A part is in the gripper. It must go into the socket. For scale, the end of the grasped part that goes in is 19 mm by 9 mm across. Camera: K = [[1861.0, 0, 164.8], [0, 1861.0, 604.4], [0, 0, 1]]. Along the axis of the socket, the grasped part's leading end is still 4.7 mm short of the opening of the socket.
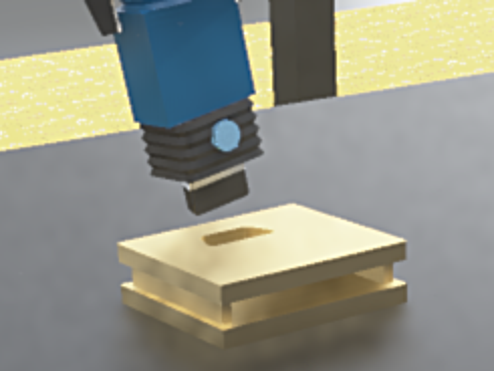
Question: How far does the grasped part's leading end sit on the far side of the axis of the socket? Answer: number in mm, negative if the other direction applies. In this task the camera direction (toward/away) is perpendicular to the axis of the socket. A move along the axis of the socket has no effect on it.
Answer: 17.6

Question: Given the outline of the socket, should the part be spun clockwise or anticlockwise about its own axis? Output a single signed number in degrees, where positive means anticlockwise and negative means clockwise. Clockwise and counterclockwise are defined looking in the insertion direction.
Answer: -3

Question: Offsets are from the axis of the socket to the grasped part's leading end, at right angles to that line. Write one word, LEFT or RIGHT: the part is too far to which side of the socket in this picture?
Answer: LEFT

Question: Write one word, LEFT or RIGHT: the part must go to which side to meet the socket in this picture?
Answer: RIGHT

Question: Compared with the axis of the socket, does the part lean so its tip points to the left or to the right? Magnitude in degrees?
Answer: Right, 9°

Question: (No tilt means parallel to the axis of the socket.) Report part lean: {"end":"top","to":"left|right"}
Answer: {"end":"top","to":"left"}

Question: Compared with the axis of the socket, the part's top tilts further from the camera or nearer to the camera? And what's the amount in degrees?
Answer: Nearer, 2°
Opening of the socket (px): (233, 235)
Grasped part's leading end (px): (215, 203)
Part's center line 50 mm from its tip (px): (177, 26)
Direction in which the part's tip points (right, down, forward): [0.22, 0.86, 0.46]
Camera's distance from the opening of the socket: 52.4 cm
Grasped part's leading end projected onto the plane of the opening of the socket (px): (216, 219)
